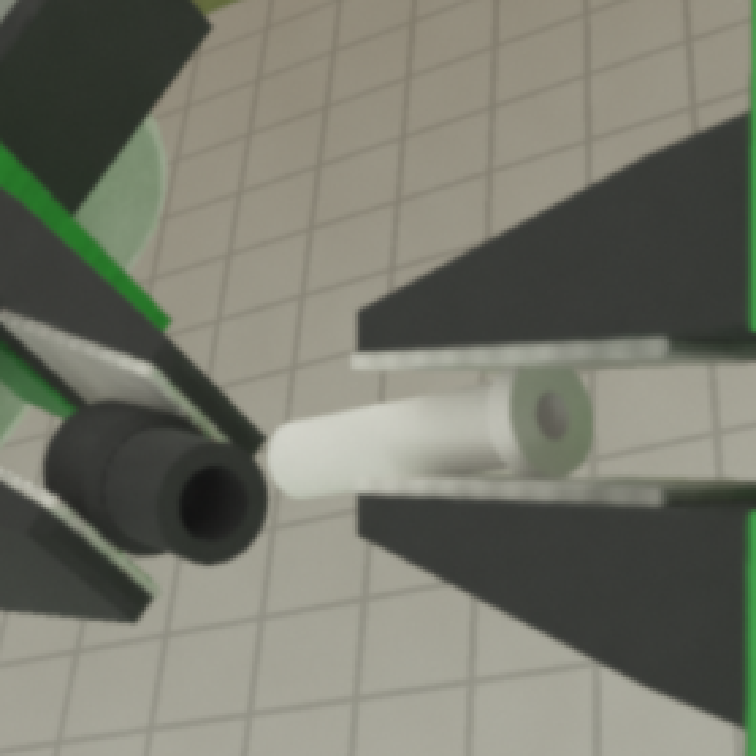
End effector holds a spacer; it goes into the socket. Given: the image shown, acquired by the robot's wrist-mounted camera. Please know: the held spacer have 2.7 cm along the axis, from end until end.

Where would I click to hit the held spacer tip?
[298, 460]
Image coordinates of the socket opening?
[213, 504]
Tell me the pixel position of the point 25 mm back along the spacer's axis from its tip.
[529, 420]
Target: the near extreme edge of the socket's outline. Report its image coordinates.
[180, 494]
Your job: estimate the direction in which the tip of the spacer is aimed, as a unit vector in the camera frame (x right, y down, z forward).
[-0.53, 0.11, 0.84]
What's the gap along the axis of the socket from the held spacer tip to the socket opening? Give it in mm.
5.3 mm
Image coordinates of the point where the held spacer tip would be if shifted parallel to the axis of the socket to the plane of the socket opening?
[267, 452]
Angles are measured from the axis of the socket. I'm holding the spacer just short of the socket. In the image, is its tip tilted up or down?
Down
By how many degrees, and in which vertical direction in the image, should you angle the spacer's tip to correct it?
16° up
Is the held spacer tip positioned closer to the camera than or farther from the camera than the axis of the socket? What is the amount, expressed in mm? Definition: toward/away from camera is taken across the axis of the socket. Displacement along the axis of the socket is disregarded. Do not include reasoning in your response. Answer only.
Farther, 3.7 mm
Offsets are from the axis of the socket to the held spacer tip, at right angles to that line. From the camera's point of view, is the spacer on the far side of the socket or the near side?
The far side
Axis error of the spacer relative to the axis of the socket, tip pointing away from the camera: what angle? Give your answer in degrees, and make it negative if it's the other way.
-7
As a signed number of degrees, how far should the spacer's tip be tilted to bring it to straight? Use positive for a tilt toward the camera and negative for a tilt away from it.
-7°
